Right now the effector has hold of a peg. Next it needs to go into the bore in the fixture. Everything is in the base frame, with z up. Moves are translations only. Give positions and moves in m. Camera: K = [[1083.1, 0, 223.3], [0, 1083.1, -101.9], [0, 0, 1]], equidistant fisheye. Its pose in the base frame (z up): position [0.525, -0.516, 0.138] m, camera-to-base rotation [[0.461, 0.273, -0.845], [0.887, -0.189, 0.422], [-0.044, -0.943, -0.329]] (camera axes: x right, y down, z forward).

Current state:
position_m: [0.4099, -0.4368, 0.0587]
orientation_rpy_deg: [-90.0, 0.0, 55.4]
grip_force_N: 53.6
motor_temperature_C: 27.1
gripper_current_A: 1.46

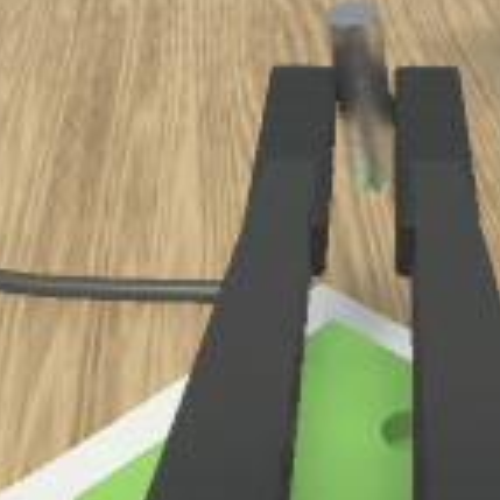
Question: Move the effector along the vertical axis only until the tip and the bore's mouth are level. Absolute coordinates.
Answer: [0.4099, -0.4368, 0.0174]

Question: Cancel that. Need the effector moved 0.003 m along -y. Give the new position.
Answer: [0.4099, -0.4398, 0.0587]
